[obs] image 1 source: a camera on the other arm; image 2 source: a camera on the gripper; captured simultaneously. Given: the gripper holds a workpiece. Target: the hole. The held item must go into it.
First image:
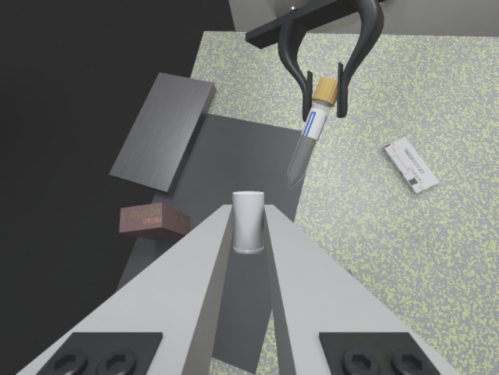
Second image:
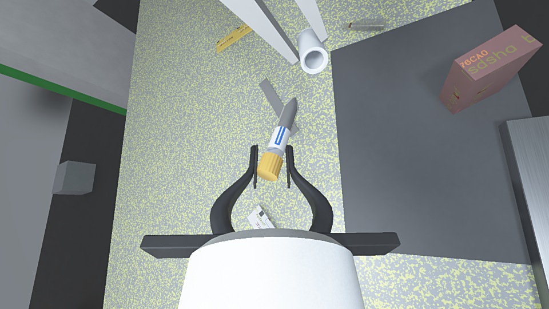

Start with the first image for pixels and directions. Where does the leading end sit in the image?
(289, 188)
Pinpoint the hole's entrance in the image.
(248, 192)
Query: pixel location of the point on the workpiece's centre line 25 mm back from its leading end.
(303, 152)
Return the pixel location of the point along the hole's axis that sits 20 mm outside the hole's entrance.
(248, 159)
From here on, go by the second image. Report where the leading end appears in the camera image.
(294, 97)
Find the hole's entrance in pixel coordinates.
(314, 61)
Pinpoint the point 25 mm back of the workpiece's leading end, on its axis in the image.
(286, 121)
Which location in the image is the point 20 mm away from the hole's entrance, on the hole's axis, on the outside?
(318, 76)
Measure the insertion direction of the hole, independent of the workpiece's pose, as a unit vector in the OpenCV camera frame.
[-0.02, -0.77, 0.64]
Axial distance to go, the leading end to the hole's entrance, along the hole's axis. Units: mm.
2 mm
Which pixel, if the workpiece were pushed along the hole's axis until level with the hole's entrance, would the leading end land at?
(294, 96)
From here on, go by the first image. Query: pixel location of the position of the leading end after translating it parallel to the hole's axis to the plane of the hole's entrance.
(289, 190)
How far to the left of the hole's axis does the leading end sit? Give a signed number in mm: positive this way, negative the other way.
-26
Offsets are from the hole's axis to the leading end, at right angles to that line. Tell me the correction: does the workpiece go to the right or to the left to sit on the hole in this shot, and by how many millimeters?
To the left, 26 millimeters
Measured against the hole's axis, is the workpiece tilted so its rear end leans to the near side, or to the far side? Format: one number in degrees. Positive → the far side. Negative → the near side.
-4
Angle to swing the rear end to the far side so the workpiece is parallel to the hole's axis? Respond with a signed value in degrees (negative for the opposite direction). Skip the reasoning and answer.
4
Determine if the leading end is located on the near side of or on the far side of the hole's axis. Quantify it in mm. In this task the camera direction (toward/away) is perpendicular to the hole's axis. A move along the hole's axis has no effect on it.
16 mm to the far side
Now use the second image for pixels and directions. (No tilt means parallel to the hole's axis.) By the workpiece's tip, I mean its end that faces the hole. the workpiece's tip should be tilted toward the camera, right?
no
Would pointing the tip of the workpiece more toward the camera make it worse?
Yes
